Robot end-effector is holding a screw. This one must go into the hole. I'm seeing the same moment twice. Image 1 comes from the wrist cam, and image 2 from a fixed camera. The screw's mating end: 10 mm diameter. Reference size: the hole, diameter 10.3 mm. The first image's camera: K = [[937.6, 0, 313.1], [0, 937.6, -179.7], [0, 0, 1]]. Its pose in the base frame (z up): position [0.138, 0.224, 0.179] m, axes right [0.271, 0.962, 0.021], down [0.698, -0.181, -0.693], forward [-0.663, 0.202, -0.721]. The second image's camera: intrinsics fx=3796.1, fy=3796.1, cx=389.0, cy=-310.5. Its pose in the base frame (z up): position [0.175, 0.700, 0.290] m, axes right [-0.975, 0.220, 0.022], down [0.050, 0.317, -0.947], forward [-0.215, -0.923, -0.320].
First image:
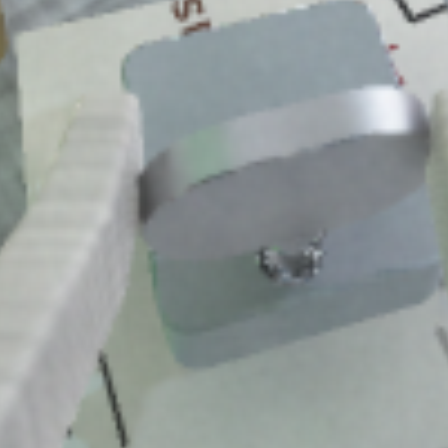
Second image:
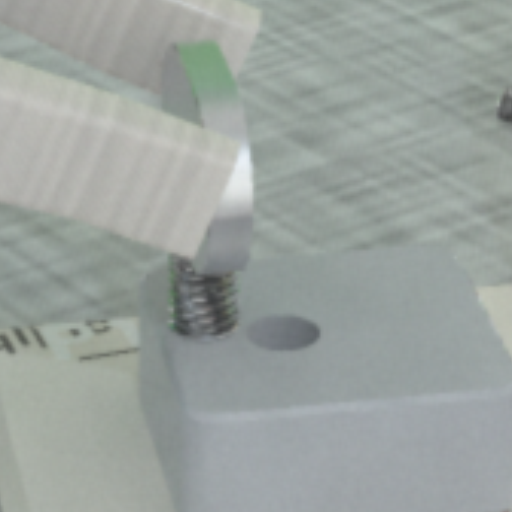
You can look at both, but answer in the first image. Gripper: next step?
Move the screw 11.0 mm to the far side. Then slide it straight in.
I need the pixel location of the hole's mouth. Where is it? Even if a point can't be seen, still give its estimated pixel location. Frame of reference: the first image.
(294, 178)
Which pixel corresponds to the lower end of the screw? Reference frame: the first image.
(290, 252)
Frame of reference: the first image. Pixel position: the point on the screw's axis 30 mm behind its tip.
(291, 164)
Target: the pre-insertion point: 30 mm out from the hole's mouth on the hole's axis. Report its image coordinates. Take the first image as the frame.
(295, 82)
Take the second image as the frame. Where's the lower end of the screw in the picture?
(203, 326)
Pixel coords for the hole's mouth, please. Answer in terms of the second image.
(283, 332)
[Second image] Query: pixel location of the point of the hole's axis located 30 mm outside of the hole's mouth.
(286, 135)
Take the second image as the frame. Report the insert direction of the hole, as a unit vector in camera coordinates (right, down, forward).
[-0.02, 0.95, 0.32]
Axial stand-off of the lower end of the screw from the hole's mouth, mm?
0.2 mm
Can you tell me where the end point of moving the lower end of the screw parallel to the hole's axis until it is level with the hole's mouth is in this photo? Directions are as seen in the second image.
(203, 327)
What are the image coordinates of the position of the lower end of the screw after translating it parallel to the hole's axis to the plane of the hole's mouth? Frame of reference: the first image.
(290, 253)
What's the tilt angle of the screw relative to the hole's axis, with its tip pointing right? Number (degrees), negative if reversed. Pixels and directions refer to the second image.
0
